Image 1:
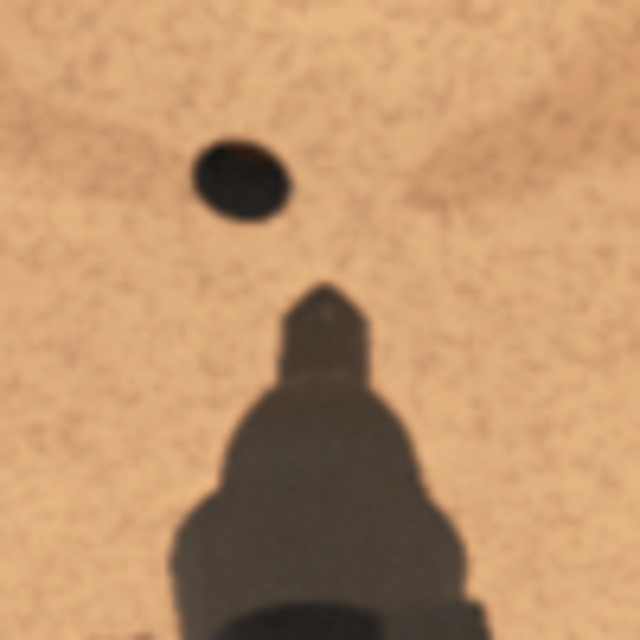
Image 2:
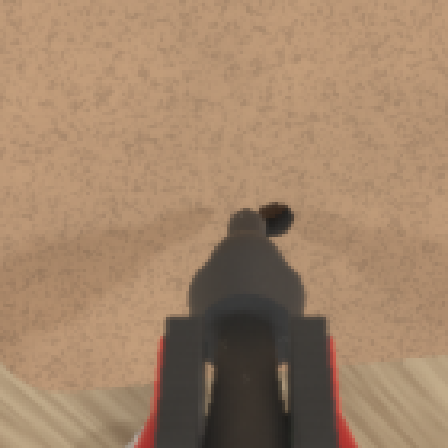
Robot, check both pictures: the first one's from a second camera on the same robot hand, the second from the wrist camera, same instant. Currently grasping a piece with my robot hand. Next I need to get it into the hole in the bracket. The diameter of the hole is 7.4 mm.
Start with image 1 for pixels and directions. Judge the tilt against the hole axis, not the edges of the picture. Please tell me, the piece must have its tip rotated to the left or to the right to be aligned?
To the right.
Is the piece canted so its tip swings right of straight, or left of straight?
Left
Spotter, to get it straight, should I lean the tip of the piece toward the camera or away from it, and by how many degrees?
Toward the camera, 3°
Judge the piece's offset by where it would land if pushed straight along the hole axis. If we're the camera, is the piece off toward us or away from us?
away from us
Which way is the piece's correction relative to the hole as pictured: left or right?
Left
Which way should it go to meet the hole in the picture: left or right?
Left
